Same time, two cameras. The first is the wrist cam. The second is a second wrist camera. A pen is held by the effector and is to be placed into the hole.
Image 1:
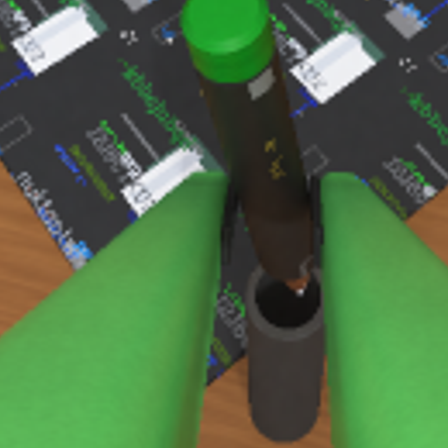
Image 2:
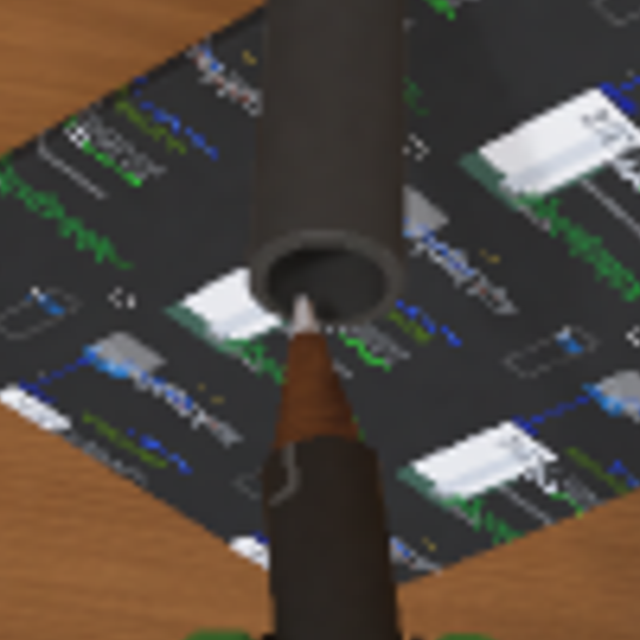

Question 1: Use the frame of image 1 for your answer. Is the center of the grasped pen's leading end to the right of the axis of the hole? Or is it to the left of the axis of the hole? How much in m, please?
0.002 m right
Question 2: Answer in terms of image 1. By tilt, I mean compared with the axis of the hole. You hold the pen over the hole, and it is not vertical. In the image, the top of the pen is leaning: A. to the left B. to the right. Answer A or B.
A
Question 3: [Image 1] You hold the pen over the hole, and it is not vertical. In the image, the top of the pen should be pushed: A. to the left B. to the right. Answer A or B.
B
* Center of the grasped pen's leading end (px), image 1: (300, 291)
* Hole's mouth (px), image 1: (288, 294)
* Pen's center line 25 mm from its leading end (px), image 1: (283, 230)
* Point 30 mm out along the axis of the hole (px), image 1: (290, 220)
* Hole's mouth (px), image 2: (325, 284)
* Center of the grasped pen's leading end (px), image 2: (302, 299)
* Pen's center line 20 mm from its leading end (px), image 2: (322, 489)
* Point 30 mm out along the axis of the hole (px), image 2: (314, 577)
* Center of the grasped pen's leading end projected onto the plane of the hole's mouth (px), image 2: (303, 282)
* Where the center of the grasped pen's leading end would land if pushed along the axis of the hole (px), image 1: (300, 295)
